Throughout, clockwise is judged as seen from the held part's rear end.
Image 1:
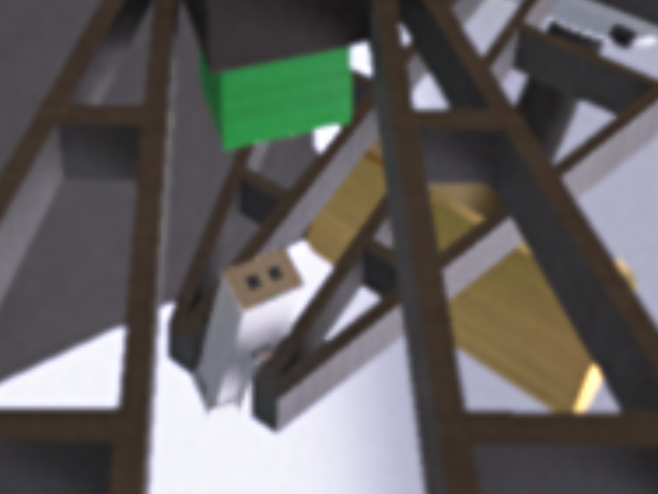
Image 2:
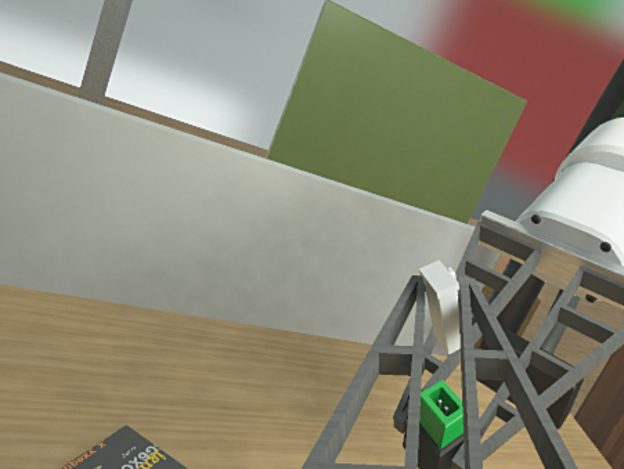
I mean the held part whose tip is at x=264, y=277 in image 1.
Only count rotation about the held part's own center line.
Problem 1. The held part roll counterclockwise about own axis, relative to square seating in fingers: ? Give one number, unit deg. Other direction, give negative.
28
